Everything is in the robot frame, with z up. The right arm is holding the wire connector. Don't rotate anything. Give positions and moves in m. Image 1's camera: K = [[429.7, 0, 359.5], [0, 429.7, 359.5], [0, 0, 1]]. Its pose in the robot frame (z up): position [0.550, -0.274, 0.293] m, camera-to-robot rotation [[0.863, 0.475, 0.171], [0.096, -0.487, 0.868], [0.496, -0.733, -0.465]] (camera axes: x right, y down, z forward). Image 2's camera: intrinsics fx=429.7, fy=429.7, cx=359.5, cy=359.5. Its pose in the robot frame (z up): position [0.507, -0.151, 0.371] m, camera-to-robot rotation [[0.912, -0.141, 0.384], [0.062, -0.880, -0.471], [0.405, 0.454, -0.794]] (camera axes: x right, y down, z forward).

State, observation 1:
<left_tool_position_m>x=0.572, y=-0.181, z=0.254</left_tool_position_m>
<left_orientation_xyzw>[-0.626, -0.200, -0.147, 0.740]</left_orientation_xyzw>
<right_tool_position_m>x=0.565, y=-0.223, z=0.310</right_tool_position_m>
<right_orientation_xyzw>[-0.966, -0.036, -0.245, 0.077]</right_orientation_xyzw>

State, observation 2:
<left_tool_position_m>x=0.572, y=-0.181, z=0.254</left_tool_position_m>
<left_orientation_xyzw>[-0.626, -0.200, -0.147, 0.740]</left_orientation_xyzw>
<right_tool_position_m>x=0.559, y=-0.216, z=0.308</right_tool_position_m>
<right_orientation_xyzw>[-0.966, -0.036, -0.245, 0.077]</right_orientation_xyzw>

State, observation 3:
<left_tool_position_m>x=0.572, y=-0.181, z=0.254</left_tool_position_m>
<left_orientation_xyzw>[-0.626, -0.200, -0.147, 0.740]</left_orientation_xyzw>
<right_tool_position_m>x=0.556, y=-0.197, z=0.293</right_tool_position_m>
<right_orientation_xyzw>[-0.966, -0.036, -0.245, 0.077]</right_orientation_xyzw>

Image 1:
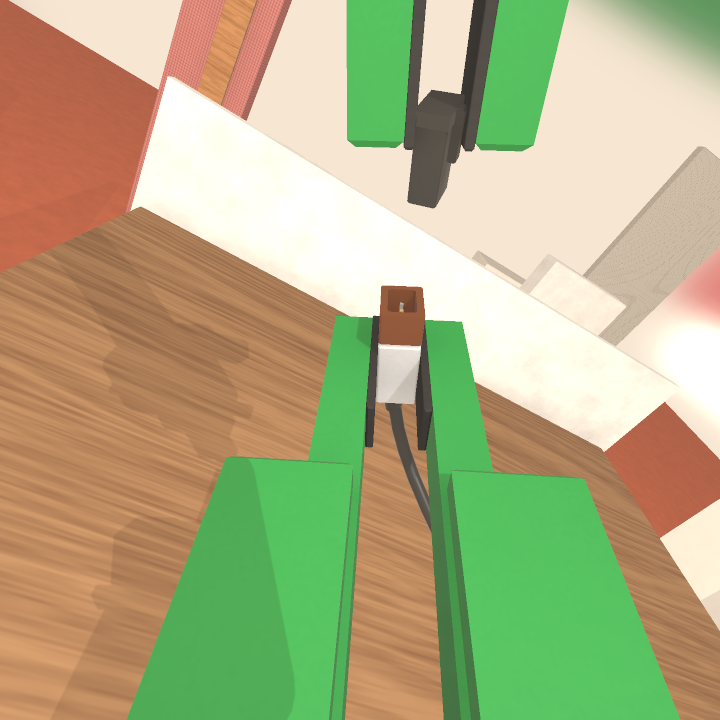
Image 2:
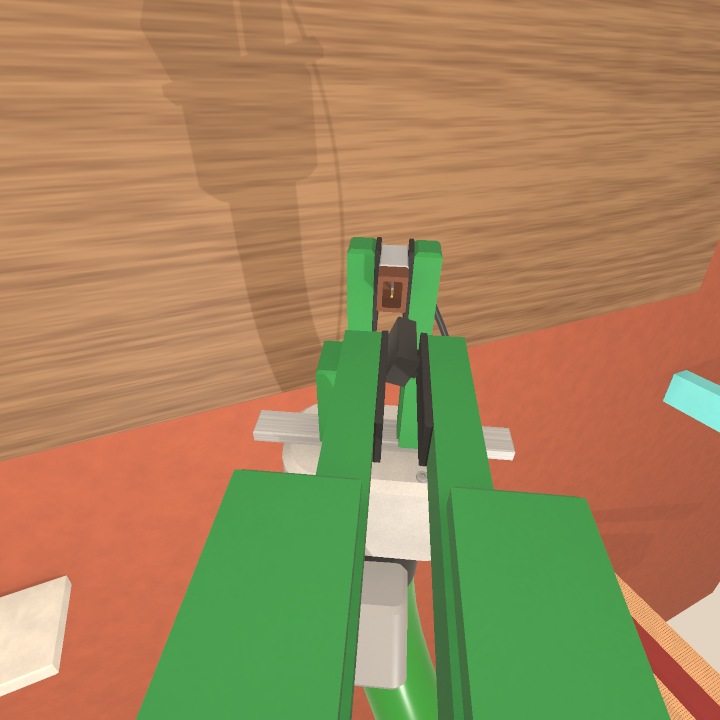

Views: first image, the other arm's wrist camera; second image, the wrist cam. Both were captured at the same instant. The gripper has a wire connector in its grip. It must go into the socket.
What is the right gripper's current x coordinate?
0.556
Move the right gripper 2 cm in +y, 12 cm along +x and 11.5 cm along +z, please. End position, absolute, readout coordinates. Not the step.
x=0.676, y=-0.177, z=0.408
